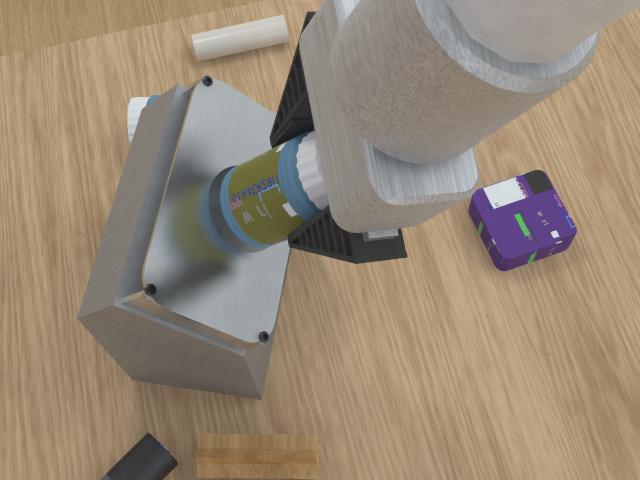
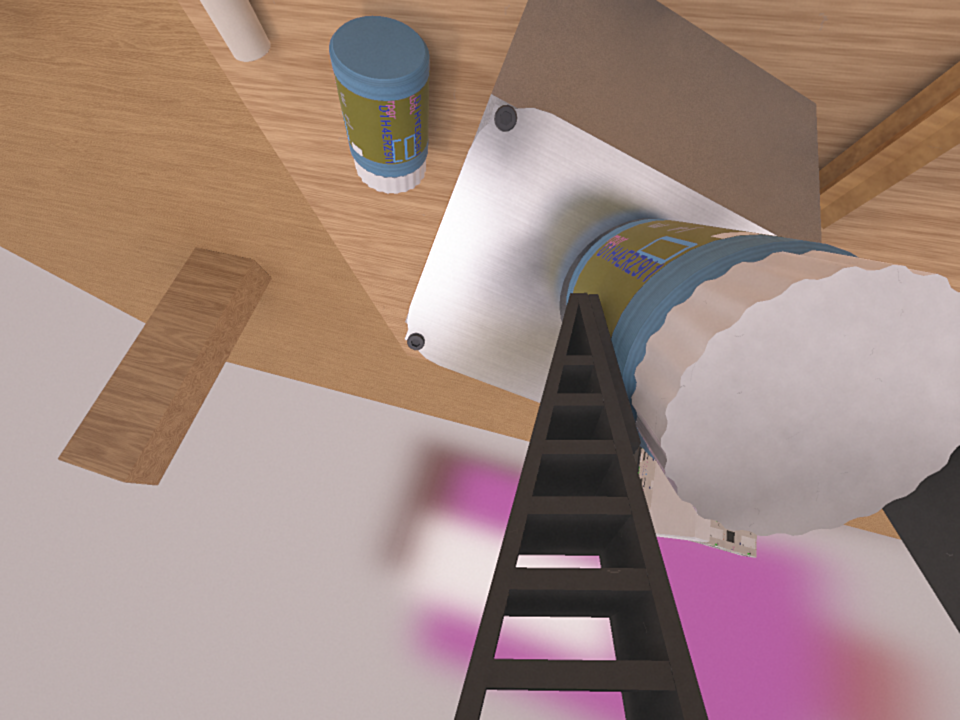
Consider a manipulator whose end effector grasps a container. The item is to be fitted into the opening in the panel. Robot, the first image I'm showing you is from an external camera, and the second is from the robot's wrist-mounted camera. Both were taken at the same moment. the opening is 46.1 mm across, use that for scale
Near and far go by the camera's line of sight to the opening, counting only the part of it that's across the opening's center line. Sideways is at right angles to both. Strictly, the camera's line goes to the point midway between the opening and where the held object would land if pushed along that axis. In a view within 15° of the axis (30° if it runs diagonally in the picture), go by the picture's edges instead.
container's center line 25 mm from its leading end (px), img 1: (284, 193)
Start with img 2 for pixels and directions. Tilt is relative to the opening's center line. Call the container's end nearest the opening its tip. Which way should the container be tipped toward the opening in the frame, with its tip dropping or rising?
rising
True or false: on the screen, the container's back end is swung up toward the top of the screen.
True
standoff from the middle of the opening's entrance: 0.0029 m
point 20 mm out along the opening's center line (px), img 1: (269, 198)
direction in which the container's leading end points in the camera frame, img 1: [-0.71, 0.25, 0.66]
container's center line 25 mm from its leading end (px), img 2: (678, 324)
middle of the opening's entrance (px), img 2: (635, 298)
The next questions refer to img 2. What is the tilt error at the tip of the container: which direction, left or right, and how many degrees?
Right, 2°
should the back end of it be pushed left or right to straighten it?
right
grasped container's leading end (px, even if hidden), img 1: (251, 207)
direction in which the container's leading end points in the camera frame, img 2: [0.02, -0.40, 0.92]
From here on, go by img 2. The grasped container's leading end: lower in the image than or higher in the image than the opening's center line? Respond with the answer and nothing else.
higher
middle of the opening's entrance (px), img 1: (246, 208)
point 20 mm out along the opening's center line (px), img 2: (664, 324)
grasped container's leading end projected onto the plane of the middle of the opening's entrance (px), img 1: (248, 208)
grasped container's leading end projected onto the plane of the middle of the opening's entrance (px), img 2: (636, 294)
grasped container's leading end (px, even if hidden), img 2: (640, 297)
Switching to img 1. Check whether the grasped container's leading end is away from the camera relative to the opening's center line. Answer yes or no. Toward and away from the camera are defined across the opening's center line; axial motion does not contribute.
yes
